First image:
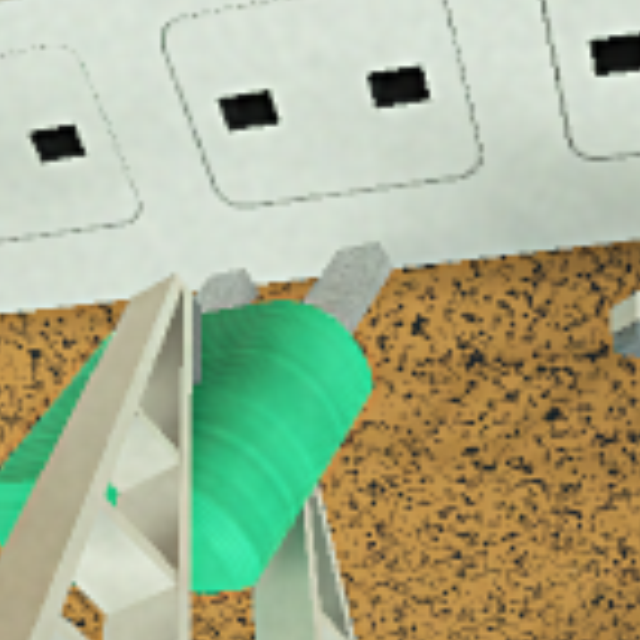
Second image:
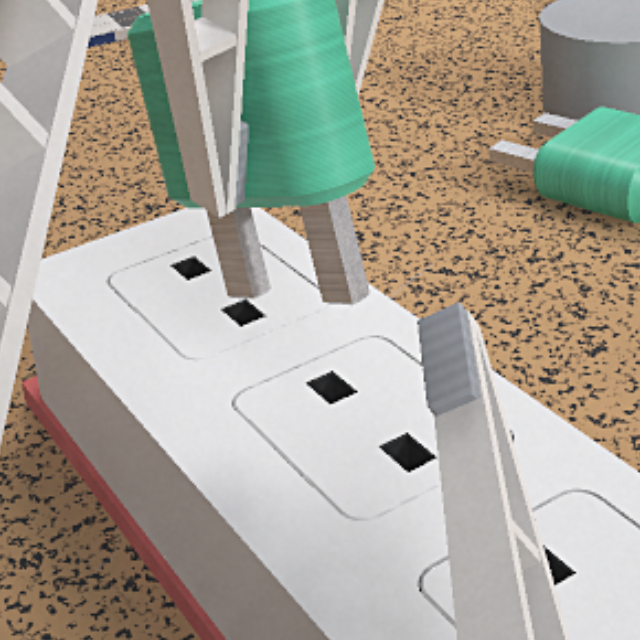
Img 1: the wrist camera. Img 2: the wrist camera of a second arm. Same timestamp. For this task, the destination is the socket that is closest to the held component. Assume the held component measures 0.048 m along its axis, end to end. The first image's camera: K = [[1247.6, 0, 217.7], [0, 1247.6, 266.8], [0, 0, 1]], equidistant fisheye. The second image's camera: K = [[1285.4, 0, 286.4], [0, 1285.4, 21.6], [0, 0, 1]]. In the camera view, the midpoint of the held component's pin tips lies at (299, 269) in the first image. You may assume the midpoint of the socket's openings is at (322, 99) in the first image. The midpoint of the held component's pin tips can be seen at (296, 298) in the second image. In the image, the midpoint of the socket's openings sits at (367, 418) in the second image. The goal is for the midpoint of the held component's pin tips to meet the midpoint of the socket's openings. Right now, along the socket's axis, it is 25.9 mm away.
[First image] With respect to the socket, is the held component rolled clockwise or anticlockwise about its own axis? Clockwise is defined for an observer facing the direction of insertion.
Anticlockwise
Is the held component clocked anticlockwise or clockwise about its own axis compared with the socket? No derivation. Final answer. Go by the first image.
Anticlockwise
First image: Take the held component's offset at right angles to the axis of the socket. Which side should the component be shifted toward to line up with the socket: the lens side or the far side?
the lens side
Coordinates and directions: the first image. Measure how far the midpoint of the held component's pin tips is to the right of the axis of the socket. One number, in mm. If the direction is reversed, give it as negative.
3.1
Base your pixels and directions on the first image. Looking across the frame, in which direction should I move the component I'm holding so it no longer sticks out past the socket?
To the left.
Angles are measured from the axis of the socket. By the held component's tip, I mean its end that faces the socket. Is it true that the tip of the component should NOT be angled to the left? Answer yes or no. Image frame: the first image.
no
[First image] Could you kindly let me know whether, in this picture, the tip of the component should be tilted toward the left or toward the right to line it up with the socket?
The tip should be tilted toward the left.
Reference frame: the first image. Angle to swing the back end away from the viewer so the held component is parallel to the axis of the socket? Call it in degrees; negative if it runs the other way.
-8
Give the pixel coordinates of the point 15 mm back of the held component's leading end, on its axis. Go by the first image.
(244, 345)
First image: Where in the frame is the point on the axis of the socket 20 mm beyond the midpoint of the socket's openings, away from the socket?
(299, 177)
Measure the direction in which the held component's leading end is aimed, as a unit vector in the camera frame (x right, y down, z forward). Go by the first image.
[0.48, -0.61, 0.63]
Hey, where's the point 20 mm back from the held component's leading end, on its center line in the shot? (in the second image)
(266, 175)
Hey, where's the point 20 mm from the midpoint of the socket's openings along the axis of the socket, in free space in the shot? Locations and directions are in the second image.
(358, 313)
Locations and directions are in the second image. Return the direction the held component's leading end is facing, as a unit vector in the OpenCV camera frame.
[0.24, 0.97, 0.07]
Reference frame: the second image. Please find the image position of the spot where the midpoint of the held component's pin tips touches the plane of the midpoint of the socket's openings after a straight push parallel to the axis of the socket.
(311, 436)
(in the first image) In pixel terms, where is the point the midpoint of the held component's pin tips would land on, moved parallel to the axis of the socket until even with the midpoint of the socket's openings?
(328, 159)
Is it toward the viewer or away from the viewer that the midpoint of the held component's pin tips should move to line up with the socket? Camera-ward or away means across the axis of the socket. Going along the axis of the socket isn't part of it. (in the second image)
Away
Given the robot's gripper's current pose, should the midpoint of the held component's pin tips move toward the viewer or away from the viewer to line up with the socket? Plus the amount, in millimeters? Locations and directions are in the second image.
3.4 mm away
